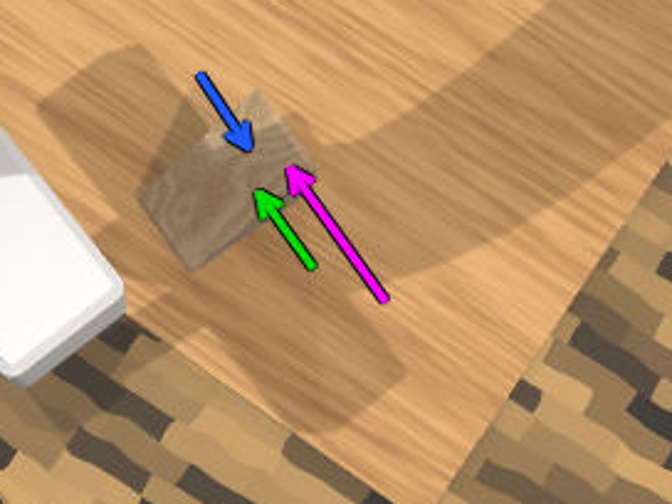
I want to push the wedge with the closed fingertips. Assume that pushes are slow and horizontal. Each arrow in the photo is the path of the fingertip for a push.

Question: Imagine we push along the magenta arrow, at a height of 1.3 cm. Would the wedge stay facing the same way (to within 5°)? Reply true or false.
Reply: false
